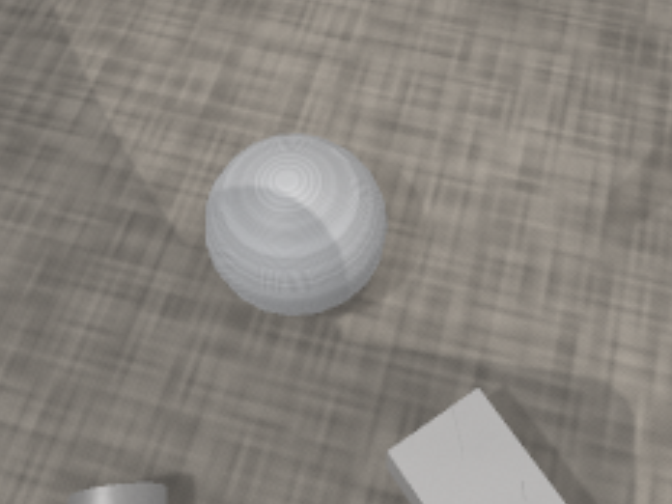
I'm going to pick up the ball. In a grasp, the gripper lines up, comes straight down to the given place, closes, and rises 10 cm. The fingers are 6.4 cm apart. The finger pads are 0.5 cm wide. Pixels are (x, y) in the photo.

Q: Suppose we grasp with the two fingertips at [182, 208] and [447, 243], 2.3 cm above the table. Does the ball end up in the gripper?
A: Yes
